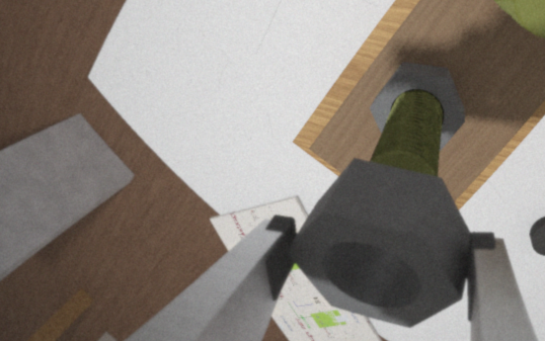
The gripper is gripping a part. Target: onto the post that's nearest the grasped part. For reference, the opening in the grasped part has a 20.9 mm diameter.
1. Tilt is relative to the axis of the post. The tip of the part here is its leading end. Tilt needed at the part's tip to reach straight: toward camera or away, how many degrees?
Away, 14°
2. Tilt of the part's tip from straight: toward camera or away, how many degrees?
Toward, 14°
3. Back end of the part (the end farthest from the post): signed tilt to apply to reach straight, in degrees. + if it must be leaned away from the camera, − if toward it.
-14°
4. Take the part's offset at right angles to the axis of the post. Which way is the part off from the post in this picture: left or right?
right
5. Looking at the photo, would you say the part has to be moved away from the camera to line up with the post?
Yes
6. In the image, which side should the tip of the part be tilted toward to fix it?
Left
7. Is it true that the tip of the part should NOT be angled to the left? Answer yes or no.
no
